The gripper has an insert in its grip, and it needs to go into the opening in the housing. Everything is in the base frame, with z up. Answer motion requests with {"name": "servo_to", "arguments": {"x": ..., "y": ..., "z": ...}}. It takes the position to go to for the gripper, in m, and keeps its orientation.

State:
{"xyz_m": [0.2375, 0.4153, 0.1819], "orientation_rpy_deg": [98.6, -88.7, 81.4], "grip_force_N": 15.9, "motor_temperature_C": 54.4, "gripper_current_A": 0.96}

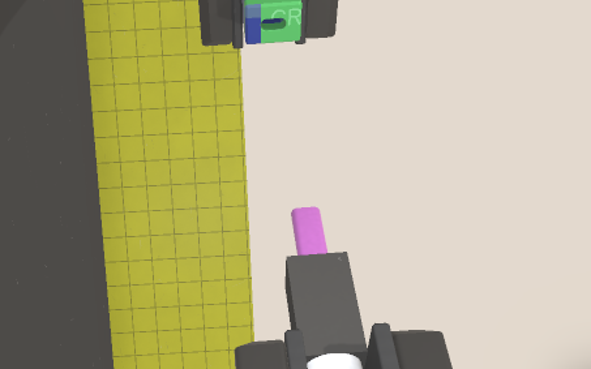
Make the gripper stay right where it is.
{"name": "servo_to", "arguments": {"x": 0.2375, "y": 0.4153, "z": 0.1819}}
